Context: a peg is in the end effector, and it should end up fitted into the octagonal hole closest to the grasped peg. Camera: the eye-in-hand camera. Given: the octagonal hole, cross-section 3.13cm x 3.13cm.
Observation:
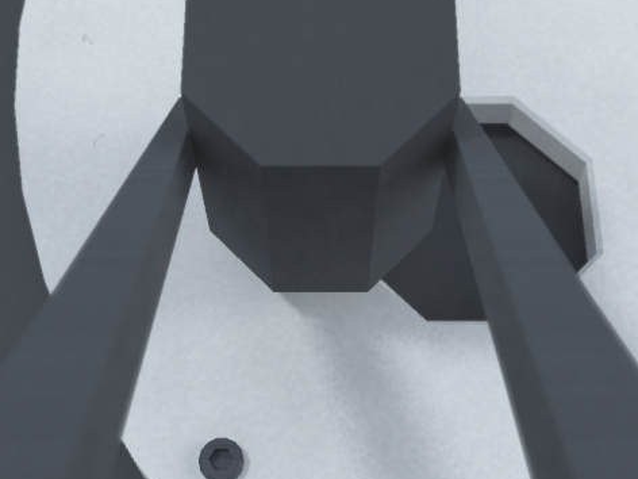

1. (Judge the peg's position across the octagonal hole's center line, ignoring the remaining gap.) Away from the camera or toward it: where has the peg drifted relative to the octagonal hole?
Toward it

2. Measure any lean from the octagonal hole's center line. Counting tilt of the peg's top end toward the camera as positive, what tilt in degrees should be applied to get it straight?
-2°

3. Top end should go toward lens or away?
away

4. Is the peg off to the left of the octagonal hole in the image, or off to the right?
It's off to the left.
